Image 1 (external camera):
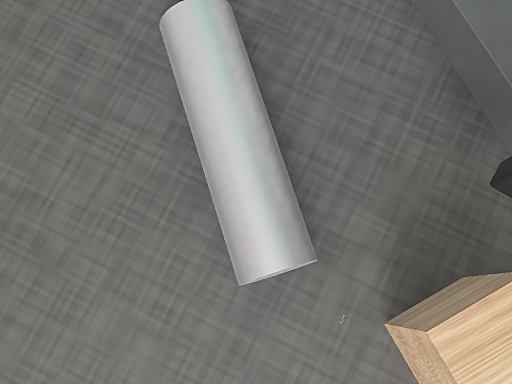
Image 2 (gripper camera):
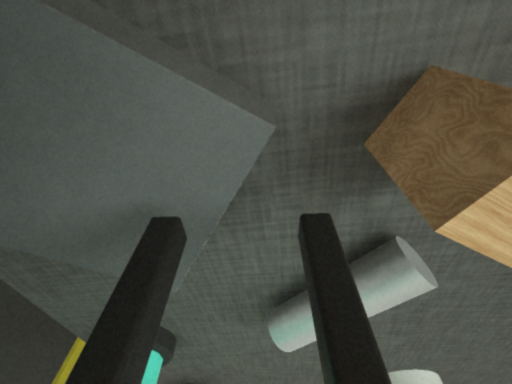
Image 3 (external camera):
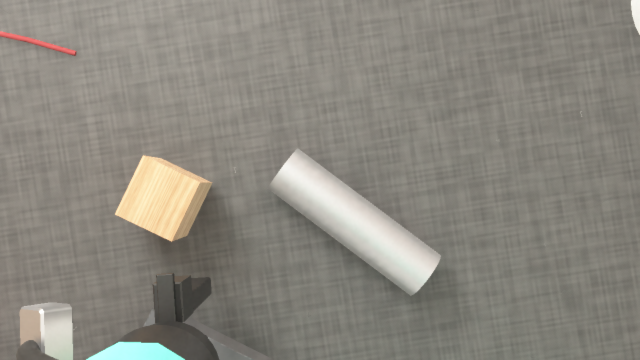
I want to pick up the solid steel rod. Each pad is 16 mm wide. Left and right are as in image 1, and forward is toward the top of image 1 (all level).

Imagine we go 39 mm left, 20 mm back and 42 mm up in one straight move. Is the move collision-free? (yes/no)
yes
